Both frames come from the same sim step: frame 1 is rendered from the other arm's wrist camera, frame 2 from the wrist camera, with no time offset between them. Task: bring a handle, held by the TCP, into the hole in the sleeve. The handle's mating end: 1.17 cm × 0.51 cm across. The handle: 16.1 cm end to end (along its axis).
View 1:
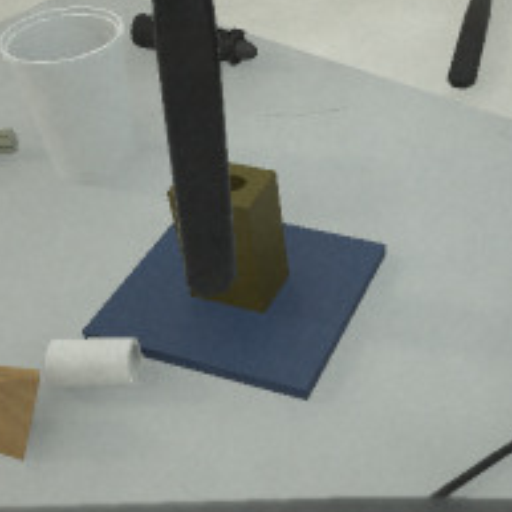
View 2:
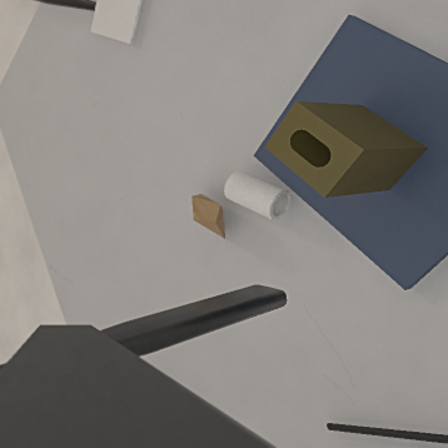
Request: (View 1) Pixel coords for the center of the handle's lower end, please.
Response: (213, 290)
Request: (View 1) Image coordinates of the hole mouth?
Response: (222, 181)
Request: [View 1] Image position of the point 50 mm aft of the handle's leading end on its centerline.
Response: (192, 92)
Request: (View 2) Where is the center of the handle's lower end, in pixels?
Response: (275, 293)
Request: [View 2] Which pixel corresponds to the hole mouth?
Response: (309, 148)
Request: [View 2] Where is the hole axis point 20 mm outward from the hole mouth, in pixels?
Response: (267, 149)
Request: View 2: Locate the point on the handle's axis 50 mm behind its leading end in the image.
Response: (166, 327)
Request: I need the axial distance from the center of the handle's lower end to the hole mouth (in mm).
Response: 2.1 mm
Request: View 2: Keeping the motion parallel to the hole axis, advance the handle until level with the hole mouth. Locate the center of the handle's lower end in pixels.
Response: (279, 292)
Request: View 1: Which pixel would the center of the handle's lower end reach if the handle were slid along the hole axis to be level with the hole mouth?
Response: (214, 297)
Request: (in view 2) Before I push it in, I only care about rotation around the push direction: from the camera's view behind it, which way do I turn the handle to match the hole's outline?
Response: Clockwise
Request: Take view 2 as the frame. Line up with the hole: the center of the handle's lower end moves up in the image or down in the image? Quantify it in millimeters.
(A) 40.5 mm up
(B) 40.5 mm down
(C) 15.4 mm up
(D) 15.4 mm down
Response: A
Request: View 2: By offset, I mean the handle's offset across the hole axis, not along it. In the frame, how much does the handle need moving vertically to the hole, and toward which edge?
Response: 40.5 mm, toward the top edge
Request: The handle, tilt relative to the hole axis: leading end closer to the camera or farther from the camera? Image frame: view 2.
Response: Farther
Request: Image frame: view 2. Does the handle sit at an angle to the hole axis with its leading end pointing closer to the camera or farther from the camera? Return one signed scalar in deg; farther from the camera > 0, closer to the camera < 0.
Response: +4
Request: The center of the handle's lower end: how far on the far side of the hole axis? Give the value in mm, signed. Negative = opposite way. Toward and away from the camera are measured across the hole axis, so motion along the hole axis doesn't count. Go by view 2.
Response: +21.7
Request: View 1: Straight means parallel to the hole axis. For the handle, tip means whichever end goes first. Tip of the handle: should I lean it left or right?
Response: Right.
